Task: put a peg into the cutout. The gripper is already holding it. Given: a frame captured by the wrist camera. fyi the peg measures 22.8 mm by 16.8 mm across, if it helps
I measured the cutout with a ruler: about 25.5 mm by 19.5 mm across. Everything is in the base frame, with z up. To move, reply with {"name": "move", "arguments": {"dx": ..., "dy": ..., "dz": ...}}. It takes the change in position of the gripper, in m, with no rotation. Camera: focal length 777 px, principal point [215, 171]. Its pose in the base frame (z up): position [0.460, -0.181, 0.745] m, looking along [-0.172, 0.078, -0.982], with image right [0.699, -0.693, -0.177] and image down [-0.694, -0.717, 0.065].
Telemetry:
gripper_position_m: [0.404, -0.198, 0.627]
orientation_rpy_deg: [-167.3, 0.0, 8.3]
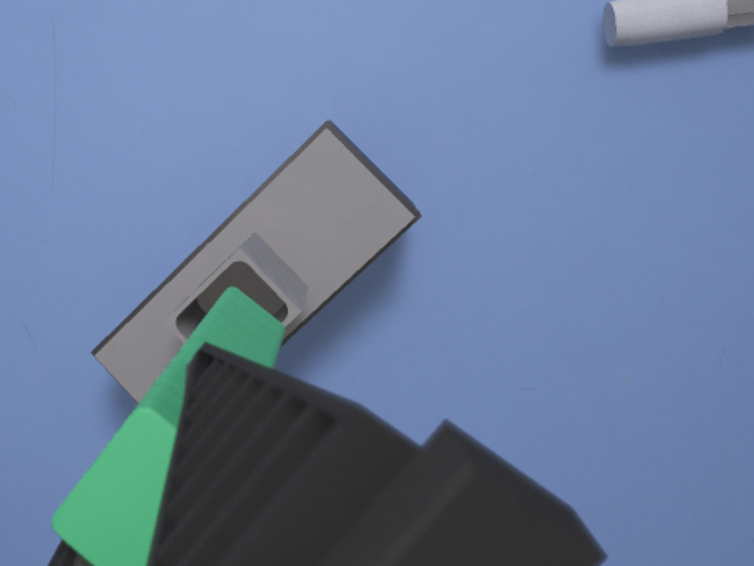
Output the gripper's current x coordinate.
0.404
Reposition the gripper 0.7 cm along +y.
{"name": "move", "arguments": {"dx": 0.000, "dy": 0.007, "dz": 0.000}}
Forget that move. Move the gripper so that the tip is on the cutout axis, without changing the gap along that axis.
{"name": "move", "arguments": {"dx": -0.001, "dy": 0.003, "dz": 0.000}}
